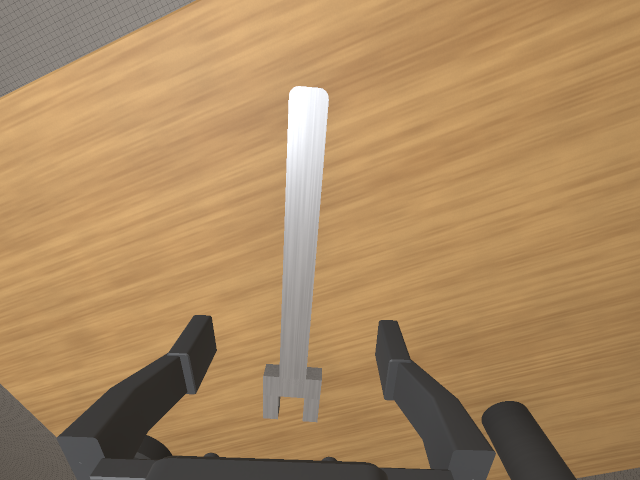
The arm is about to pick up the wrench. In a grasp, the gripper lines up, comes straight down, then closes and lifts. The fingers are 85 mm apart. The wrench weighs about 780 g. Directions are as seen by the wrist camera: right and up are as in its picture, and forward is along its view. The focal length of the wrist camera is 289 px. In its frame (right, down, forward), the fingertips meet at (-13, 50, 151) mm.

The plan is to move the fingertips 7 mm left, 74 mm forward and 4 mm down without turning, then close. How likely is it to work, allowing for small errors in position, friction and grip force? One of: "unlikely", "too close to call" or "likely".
too close to call
